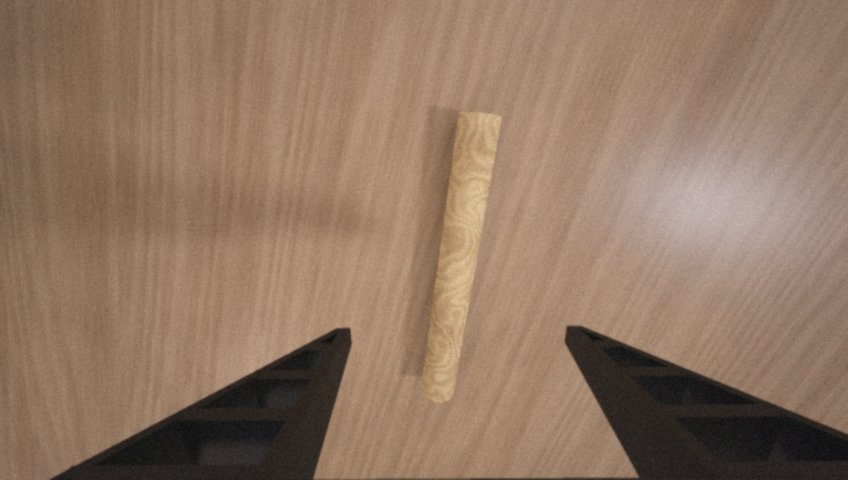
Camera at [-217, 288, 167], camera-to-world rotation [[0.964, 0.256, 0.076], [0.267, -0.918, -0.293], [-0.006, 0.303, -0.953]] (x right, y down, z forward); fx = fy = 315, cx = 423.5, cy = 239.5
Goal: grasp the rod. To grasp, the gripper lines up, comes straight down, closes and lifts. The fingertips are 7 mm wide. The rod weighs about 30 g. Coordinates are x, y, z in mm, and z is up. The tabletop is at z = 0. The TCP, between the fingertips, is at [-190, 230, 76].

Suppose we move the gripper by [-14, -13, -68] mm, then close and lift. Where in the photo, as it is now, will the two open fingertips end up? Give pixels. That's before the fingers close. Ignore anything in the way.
[349, 277] and [480, 275]

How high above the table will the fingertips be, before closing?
8 mm

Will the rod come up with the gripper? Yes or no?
Yes

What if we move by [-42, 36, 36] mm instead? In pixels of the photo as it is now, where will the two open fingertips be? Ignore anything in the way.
[124, 240] and [514, 235]

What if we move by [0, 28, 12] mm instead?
[361, 278] and [625, 275]

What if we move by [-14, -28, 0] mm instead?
[296, 390] and [497, 388]

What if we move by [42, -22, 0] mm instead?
[451, 412] and [647, 411]
